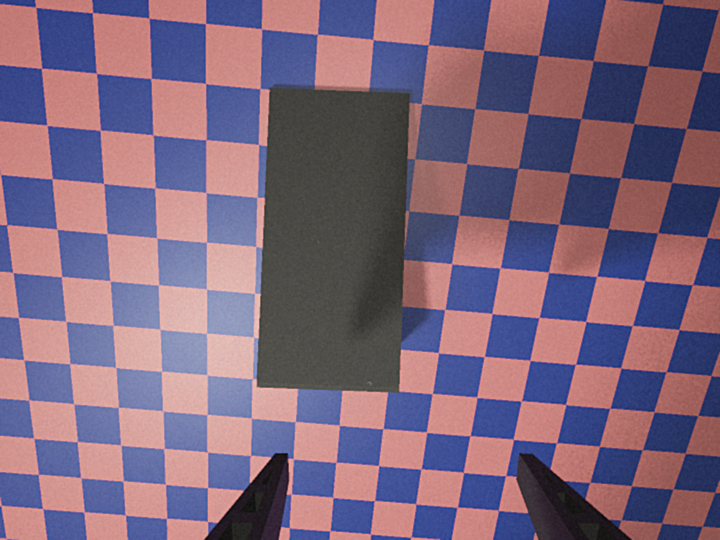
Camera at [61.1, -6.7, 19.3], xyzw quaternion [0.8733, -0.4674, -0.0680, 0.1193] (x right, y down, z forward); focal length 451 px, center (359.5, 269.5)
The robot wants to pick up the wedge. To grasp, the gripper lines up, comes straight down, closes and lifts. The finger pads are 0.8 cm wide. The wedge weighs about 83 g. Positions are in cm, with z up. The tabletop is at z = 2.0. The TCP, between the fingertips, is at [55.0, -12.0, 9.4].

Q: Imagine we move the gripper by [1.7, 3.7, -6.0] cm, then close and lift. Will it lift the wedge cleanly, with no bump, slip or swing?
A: Yes.

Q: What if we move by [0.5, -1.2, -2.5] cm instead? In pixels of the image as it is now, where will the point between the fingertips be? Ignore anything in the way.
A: [435, 418]

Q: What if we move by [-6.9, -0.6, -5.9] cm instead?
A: [310, 490]

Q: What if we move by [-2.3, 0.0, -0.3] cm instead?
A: [354, 516]

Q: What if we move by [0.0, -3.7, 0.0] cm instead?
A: [513, 530]
